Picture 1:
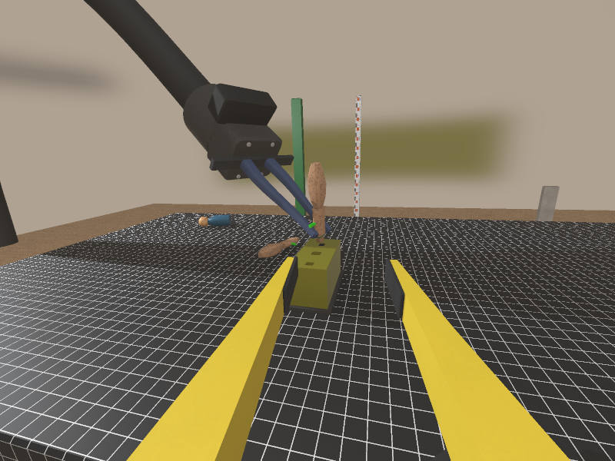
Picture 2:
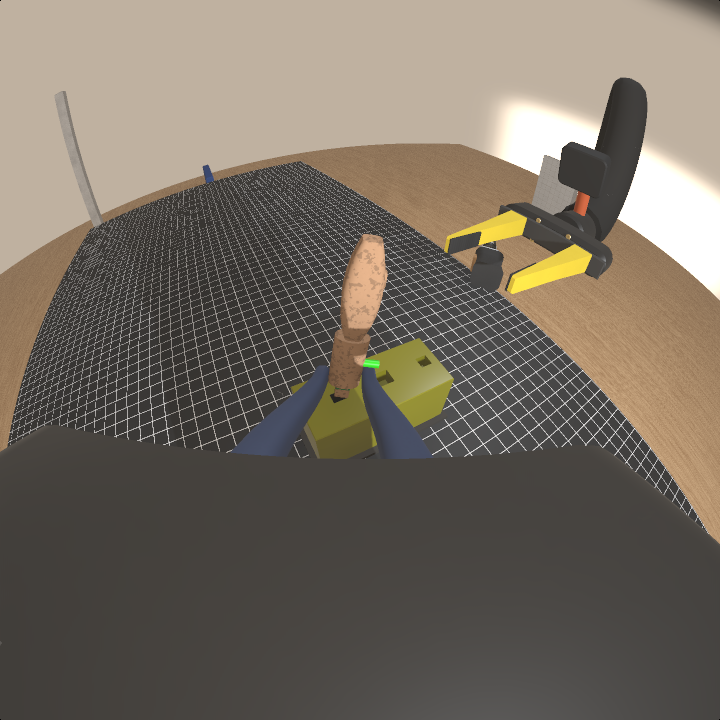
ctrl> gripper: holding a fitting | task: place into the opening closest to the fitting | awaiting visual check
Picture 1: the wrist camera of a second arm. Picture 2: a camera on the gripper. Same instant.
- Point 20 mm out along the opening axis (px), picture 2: (336, 371)
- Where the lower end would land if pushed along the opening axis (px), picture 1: (320, 244)
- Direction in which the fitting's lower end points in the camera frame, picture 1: [0.07, 0.90, 0.44]
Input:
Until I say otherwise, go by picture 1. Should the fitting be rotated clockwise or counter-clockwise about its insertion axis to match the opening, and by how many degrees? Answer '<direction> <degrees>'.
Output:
counter-clockwise 27
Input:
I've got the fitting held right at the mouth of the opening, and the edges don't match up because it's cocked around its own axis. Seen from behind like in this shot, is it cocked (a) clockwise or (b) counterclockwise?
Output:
a
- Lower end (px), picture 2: (341, 393)
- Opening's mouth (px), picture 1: (321, 244)
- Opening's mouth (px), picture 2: (338, 396)
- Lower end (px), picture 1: (320, 241)
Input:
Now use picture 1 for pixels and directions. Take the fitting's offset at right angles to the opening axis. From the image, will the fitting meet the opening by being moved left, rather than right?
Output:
No
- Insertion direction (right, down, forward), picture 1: [0.03, 0.96, 0.27]
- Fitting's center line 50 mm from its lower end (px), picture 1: (317, 195)
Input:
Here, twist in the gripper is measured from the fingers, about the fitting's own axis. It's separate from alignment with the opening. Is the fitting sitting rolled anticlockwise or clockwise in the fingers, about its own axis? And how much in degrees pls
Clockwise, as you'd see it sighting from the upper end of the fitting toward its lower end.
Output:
Anticlockwise, 1°
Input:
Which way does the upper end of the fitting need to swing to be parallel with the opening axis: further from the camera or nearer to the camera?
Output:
Further
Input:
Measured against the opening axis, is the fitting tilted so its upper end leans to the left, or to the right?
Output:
Left
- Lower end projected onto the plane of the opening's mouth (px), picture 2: (341, 397)
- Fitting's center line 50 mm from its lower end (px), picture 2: (357, 311)
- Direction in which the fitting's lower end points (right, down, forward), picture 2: [-0.17, 0.71, 0.69]
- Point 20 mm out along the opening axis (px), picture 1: (321, 226)
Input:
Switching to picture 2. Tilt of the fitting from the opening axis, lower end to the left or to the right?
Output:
Left
